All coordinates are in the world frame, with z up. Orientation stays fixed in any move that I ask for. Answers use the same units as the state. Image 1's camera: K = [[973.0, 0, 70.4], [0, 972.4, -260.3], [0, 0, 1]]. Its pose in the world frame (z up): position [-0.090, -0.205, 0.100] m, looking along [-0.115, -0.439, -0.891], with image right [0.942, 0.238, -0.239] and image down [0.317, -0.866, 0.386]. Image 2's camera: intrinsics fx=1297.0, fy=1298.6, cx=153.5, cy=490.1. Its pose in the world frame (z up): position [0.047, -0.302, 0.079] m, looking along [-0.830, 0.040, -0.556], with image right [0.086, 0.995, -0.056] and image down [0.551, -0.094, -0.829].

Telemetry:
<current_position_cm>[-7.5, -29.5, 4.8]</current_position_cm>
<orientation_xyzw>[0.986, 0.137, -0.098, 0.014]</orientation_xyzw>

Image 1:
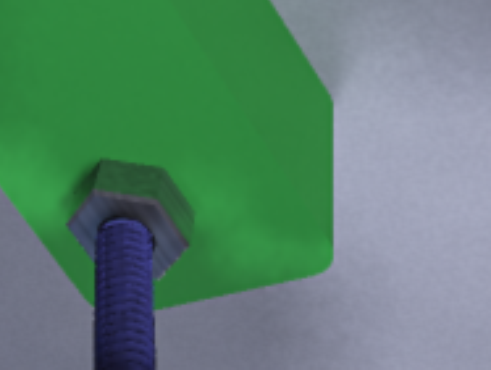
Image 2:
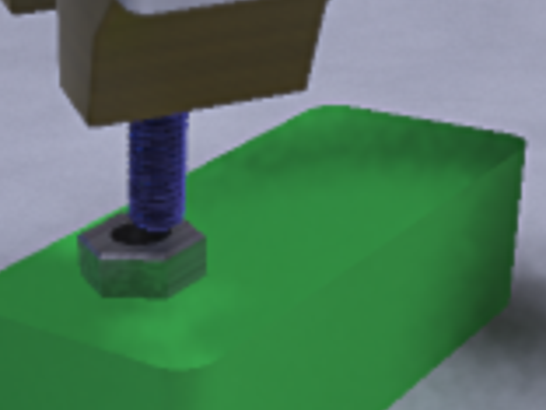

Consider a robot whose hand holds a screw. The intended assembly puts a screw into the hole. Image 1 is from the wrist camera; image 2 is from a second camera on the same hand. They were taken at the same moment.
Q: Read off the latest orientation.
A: [0.986, 0.137, -0.098, 0.014]

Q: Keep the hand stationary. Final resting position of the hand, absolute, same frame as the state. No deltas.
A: [-7.5, -29.5, 4.8]

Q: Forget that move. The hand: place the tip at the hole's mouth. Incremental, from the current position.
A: [0.0, -0.2, -0.2]
